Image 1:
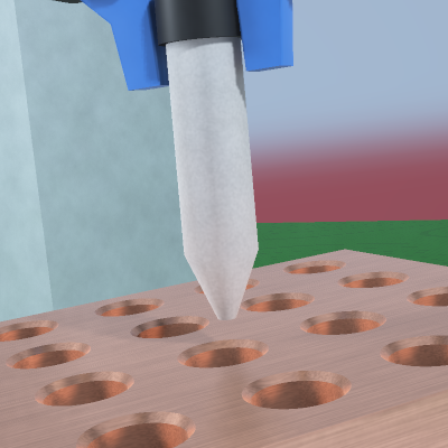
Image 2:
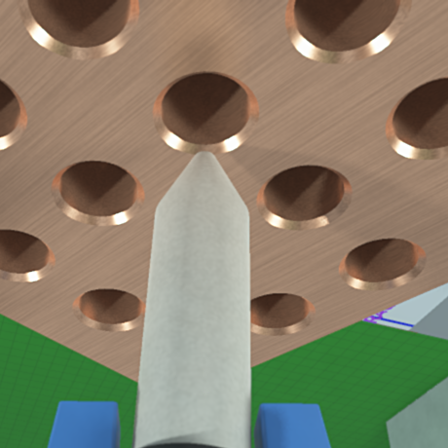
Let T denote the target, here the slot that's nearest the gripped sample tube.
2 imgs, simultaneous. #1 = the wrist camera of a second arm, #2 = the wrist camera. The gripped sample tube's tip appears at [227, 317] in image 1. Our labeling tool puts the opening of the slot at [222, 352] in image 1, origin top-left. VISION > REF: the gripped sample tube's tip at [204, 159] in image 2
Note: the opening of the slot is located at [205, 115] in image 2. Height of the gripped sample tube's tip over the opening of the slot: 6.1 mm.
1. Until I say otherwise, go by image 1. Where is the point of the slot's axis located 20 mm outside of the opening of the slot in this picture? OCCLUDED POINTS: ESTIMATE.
[211, 258]

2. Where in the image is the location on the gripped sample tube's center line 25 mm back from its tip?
[217, 203]

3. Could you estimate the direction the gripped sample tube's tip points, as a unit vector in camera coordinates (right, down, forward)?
[0.09, 1.00, 0.03]

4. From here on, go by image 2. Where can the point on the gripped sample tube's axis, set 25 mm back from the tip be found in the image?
[199, 266]

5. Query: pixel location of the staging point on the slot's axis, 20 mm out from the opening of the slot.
[206, 195]

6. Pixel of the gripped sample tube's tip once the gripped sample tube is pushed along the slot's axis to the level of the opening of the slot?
[204, 136]

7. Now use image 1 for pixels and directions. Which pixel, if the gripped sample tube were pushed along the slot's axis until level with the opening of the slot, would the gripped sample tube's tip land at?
[230, 345]

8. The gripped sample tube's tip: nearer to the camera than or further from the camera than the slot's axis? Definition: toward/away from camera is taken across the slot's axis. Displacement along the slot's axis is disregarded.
Further

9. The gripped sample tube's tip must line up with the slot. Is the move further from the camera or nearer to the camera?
Nearer

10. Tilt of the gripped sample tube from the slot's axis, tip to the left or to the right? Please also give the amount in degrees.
2 degrees left

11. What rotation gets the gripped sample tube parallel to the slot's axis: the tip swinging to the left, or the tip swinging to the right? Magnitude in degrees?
2 degrees right

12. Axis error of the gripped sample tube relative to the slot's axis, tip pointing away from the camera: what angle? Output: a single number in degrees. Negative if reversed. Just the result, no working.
+1

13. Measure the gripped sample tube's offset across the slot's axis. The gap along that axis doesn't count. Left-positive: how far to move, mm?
1.8 mm

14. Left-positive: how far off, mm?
-1.8 mm
